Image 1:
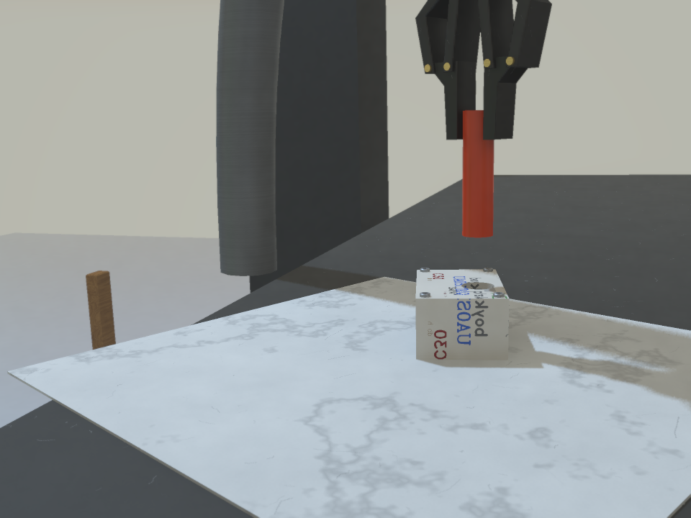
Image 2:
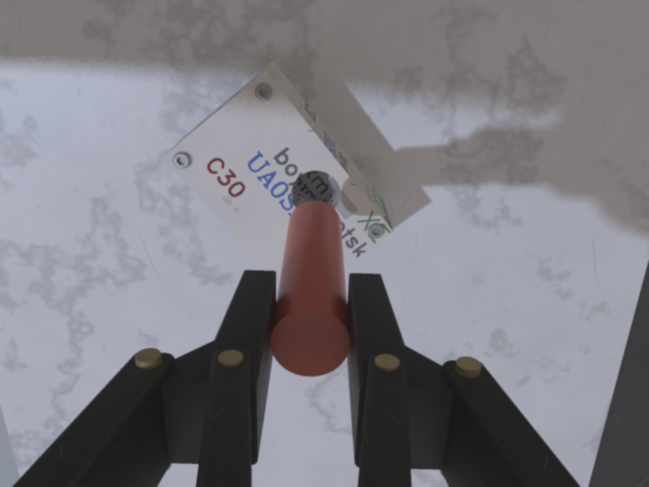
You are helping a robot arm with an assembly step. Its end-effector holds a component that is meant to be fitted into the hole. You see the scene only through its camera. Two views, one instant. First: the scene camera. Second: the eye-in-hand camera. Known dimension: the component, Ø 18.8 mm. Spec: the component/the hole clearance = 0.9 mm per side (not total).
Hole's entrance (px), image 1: [477, 285]
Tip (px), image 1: [477, 235]
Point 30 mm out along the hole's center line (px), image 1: [478, 238]
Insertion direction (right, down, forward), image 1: [0.03, 0.98, 0.19]
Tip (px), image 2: [314, 225]
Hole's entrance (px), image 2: [315, 194]
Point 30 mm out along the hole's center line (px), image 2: [314, 221]
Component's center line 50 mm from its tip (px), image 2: [312, 291]
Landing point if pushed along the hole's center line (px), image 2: [315, 196]
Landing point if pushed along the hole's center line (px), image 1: [477, 286]
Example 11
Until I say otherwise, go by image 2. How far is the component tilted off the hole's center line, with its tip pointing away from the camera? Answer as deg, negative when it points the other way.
0
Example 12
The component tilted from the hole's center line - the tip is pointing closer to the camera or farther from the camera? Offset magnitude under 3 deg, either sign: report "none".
none
